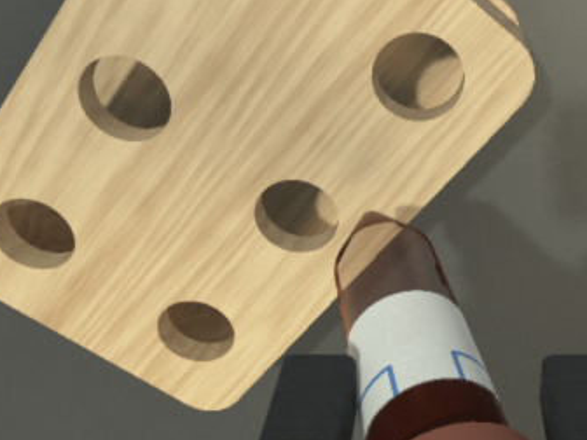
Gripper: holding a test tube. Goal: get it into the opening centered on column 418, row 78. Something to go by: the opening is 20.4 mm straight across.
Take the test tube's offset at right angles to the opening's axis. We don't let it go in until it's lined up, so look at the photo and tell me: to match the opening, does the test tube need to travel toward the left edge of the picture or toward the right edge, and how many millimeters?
Toward the right edge, 4.7 mm

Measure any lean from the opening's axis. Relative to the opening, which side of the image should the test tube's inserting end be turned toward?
Right

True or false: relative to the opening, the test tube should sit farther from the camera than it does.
False

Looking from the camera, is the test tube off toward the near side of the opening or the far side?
Far side
